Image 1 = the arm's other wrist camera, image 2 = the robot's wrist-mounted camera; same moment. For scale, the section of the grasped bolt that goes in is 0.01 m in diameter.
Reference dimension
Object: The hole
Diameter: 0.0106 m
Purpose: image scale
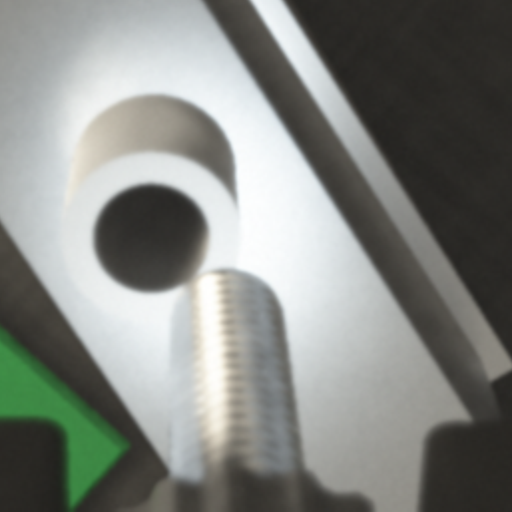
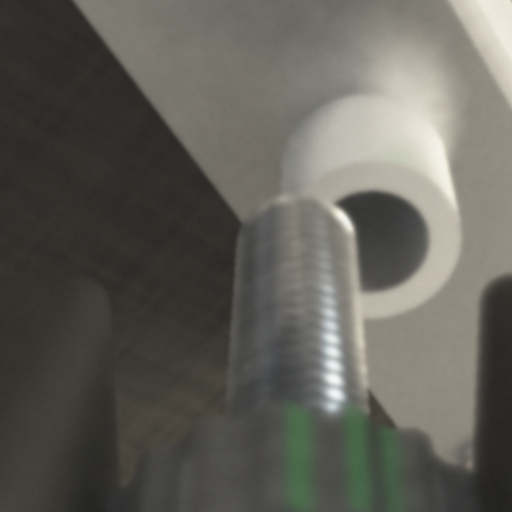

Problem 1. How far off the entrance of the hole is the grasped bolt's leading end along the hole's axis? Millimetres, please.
6.8 mm

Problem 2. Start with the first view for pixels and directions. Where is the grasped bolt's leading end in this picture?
[227, 318]

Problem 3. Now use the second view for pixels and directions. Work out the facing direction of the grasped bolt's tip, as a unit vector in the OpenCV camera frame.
[-0.01, -0.56, 0.83]

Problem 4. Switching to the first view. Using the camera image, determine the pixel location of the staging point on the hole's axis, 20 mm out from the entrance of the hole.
[146, 359]

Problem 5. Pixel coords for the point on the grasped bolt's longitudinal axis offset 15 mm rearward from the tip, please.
[233, 421]

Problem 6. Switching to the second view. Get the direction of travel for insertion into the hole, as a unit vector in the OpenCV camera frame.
[-0.02, -0.57, 0.82]

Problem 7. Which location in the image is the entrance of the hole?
[370, 242]

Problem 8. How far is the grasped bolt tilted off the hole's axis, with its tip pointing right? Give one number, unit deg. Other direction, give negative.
0

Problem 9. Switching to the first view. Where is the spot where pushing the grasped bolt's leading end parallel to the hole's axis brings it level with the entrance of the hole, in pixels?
[225, 279]

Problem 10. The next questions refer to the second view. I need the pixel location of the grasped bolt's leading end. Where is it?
[297, 244]

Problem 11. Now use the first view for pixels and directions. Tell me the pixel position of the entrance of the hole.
[151, 238]

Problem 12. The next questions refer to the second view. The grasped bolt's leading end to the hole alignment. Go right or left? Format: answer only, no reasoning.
Right

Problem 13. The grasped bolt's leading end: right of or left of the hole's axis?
Left

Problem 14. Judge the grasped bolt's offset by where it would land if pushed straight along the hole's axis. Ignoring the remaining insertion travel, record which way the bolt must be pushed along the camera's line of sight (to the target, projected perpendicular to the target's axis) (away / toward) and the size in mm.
Away, 4.2 mm

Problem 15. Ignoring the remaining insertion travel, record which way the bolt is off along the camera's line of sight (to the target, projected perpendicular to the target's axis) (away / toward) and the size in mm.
Toward, 4.2 mm

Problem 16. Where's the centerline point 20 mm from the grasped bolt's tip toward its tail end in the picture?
[297, 384]

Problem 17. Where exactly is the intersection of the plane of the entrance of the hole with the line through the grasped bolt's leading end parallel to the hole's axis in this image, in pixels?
[296, 205]

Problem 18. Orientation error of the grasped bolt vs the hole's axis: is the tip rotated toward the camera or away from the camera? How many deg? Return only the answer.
0 degrees

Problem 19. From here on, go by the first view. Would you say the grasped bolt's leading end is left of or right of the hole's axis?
Right
